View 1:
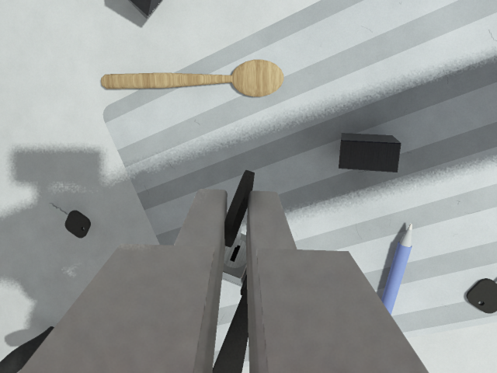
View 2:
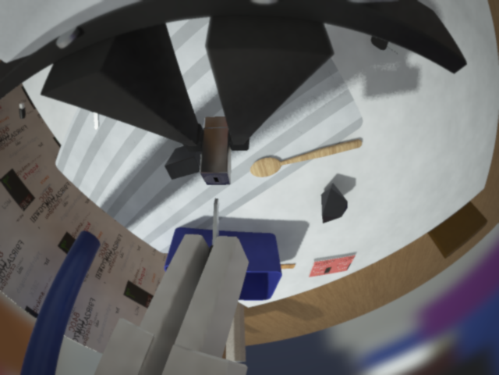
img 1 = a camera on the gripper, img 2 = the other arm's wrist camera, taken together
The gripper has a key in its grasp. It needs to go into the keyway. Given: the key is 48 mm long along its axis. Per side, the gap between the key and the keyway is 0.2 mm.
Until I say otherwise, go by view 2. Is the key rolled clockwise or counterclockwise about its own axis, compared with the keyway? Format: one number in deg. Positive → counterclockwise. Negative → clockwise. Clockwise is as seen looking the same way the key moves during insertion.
+2

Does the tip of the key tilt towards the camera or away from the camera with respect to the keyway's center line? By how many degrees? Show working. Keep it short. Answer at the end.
If it were straight, the key would be seen about 77° from end-on
It's seen about 82° from end-on
Its back end leans 82 - 77 = 5° away from the camera, so its tip points towards the camera
=> Towards, 5°

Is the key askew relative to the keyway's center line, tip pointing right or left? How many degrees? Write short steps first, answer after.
Tip at [217, 198]
20 mm back along its center line: [215, 236]
If it were straight, that would be at [216, 237]
The difference has a component of 0.6 px left
At about 1.95 px/mm, that's 0.6 / 1.95 = 0.3 mm
Its back end leans asin(0.3 / 20) = 1° that way, so its tip points right
=> Right, 1°

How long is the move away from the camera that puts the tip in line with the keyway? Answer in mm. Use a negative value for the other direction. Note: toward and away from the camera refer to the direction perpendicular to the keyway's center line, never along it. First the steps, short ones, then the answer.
View 2: tip at [217, 198], keyway at [216, 179]
View 1: tip at [237, 240], keyway at [235, 253]
Let g be the gap along the axis, d the offset away from view 2's camera, and s the offset to the right in view 2
s ≈ 0.7 mm
In view 2 it looks 9.9 mm out along the axis: 0.95 g + 0.32 d = 9.9
In view 1 it looks 2.0 mm across the axis (right is positive): 0.68 d - 0.73 s = 2.0
Solving: g = 9.2 mm, d = 3.7 mm
=> -3.7

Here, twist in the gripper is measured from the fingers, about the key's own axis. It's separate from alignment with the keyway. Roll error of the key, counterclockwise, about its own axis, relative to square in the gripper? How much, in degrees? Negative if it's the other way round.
-18
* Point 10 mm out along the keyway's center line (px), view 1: [234, 248]
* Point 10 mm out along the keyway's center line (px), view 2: [215, 198]
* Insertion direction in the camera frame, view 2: [-0.02, -0.96, 0.28]
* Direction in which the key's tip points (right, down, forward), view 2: [0.01, -0.98, 0.20]
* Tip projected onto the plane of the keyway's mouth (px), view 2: [217, 181]
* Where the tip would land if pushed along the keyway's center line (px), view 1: [237, 245]

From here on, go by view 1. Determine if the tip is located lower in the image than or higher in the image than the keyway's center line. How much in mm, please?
Higher, 3.6 mm

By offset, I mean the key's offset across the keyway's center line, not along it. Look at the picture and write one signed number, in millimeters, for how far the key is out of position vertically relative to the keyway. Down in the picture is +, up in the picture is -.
-3.6 mm
